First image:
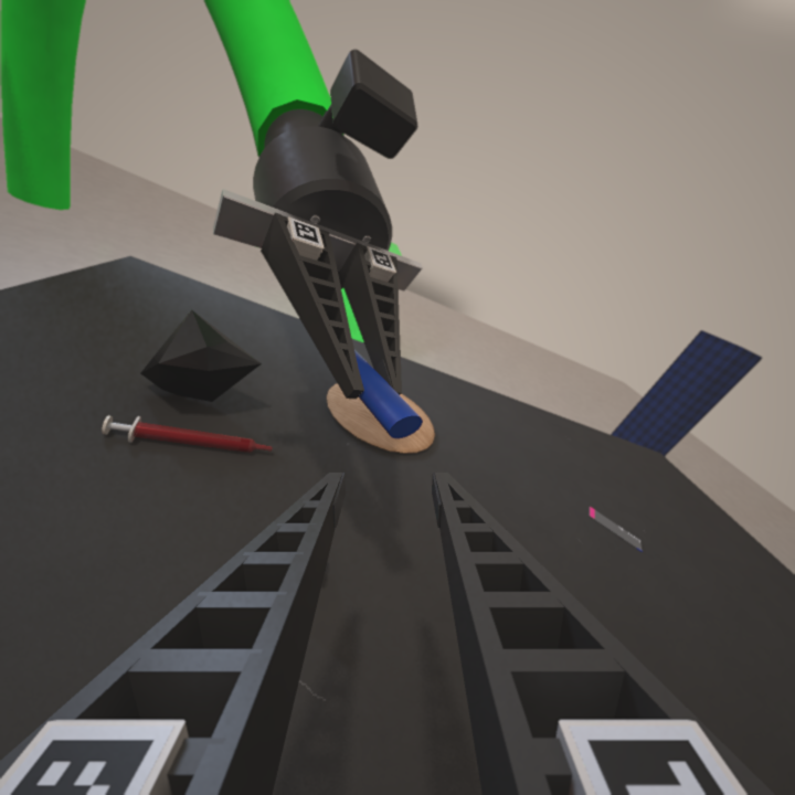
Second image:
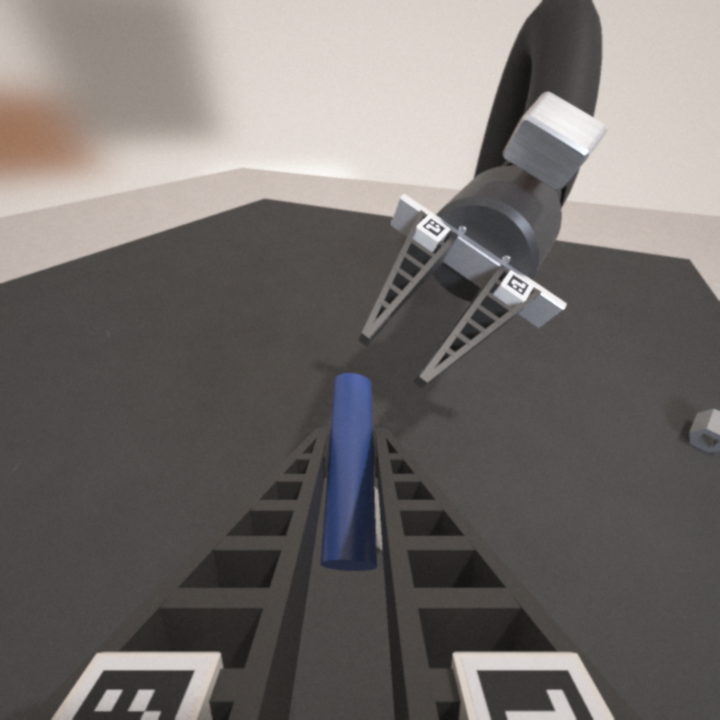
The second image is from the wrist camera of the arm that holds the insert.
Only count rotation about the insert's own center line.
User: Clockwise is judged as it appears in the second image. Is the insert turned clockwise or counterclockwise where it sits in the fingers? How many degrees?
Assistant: Clockwise, 16.9 degrees

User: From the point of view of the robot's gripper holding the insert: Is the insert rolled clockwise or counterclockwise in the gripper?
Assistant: Clockwise
